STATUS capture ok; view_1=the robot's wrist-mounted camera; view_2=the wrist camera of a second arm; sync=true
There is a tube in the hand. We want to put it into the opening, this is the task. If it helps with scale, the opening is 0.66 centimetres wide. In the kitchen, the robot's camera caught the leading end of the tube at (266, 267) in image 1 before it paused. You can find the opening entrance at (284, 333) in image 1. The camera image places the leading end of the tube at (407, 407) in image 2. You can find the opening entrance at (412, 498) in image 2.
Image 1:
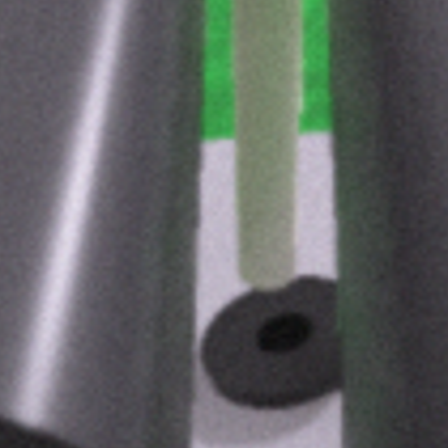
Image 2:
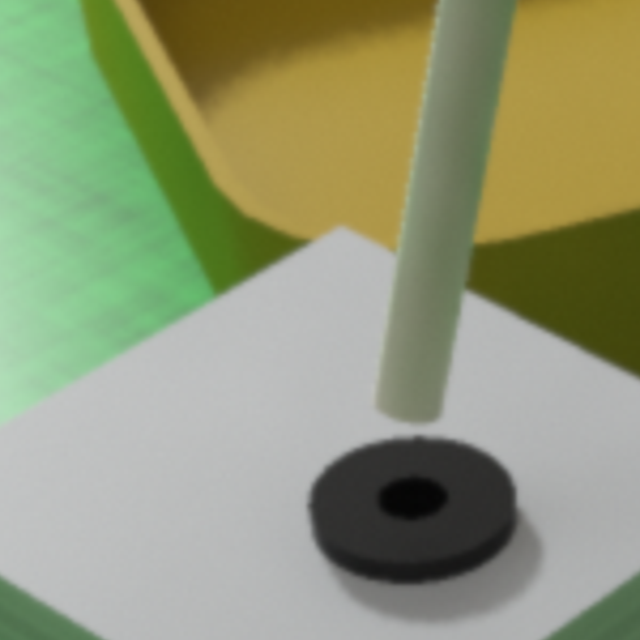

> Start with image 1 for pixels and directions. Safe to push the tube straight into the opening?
No. Tilt the tube's back end 13° to the left and 10° further from the camera, pivoting on its leading end. Move the tube 0.7 mm to the left. Then guide it straight in.
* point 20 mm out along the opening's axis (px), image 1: (234, 198)
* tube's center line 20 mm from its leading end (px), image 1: (266, 133)
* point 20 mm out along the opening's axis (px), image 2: (393, 316)
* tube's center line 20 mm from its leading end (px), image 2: (442, 203)
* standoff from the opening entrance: 9.8 mm
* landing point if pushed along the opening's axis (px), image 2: (416, 494)
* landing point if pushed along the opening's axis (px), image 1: (290, 331)
